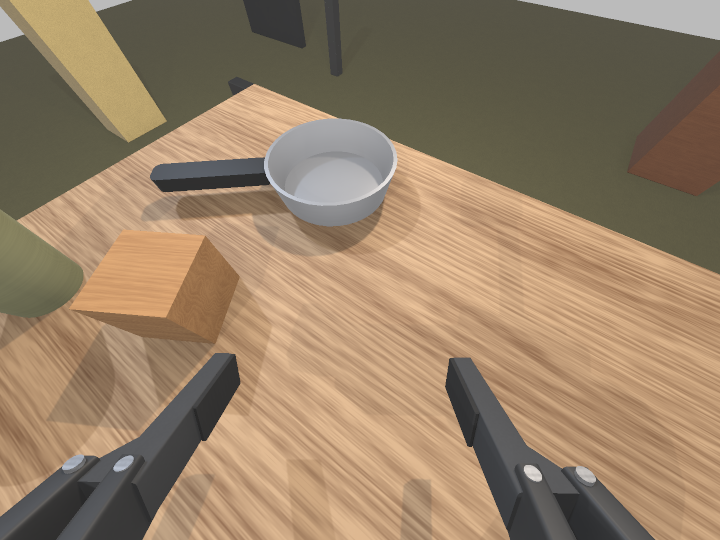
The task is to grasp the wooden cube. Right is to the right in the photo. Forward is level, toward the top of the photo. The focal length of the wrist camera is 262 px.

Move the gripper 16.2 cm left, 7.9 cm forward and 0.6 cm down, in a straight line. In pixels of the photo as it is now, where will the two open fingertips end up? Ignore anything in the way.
(30, 247) and (184, 249)

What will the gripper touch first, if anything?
The wooden cube

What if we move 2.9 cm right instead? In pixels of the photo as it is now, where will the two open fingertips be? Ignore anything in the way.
(296, 368) and (505, 372)

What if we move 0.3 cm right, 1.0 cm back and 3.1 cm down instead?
(261, 396) and (440, 399)

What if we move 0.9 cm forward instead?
(242, 349) and (443, 353)
